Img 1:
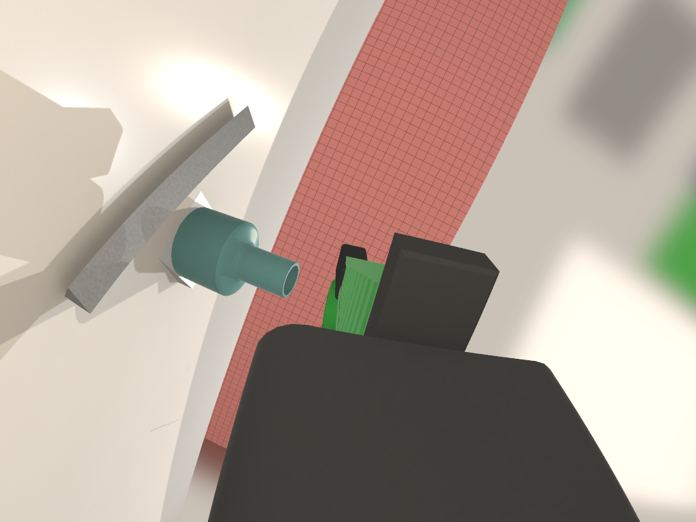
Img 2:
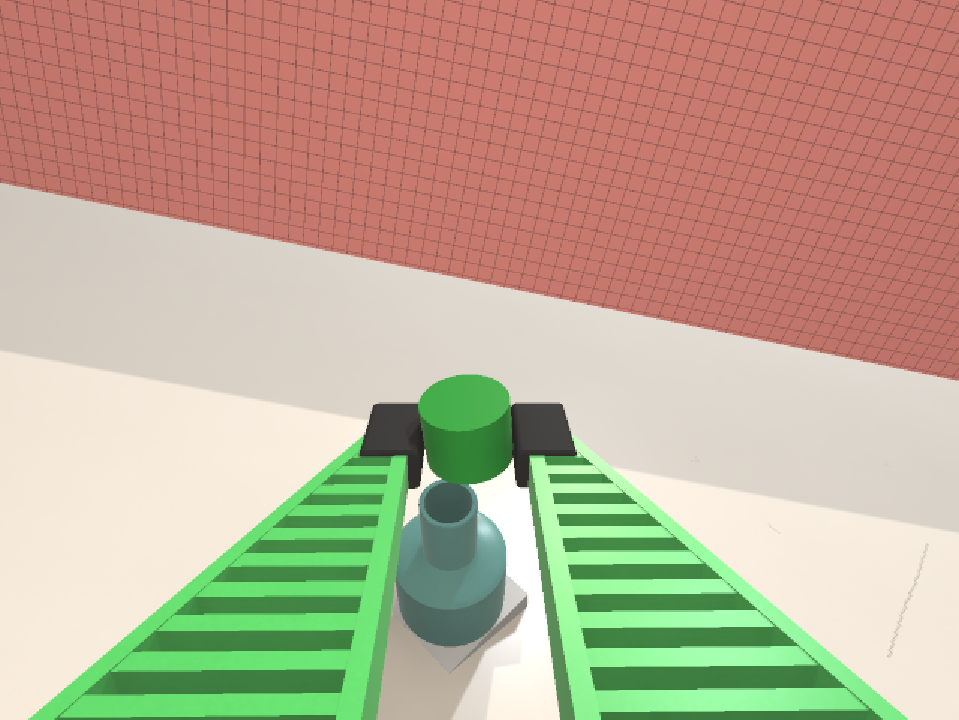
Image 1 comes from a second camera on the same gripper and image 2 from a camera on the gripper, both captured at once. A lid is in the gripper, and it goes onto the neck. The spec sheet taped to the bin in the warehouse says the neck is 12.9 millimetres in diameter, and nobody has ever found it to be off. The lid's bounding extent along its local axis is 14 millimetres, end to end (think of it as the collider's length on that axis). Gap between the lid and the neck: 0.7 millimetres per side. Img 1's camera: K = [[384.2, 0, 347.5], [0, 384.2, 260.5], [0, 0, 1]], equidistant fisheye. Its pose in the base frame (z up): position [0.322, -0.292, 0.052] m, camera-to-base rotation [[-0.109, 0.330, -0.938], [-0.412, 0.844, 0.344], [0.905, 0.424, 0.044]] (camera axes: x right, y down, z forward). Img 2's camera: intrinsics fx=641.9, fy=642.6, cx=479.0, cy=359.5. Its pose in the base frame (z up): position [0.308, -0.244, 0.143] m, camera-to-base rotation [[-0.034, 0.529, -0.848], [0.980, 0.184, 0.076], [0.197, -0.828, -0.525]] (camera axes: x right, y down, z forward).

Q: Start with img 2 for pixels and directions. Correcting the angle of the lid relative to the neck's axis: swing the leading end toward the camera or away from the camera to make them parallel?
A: Away
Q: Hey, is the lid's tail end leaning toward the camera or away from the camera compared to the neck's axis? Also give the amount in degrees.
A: Away, 9.5°
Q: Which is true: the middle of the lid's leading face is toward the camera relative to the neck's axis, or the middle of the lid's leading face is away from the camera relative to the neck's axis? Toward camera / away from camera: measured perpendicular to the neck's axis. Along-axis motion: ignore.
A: Away
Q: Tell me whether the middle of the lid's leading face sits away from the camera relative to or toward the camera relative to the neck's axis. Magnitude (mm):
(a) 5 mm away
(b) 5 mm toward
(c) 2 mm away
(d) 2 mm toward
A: c
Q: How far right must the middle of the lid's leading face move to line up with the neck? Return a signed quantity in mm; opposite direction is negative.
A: -5
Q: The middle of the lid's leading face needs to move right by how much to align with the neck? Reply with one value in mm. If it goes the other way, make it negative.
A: -5
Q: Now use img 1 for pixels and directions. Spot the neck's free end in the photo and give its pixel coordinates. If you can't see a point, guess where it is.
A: (291, 280)
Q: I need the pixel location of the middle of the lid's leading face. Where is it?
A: (328, 304)
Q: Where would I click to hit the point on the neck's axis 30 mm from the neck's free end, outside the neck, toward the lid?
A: (375, 311)
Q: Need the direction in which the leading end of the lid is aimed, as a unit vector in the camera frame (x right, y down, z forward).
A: [-0.98, -0.19, 0.09]
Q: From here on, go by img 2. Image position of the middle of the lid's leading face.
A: (470, 454)
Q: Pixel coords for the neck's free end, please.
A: (448, 502)
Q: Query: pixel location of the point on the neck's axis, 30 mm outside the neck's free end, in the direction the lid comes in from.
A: (444, 408)
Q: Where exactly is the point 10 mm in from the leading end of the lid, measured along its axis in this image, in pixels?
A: (465, 416)
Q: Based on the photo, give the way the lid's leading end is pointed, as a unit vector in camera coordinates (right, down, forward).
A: [0.08, 0.83, 0.56]
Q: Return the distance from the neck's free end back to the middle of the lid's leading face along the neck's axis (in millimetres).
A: 14 mm
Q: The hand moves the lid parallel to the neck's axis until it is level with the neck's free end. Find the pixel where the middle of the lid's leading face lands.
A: (470, 495)
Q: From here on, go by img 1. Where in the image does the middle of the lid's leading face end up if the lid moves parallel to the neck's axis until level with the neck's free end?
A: (291, 290)
